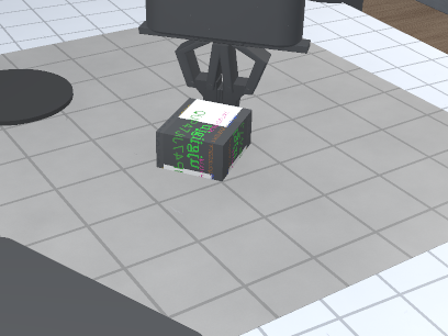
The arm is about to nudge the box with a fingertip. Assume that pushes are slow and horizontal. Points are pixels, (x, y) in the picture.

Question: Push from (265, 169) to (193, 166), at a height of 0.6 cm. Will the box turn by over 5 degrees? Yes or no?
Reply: Yes
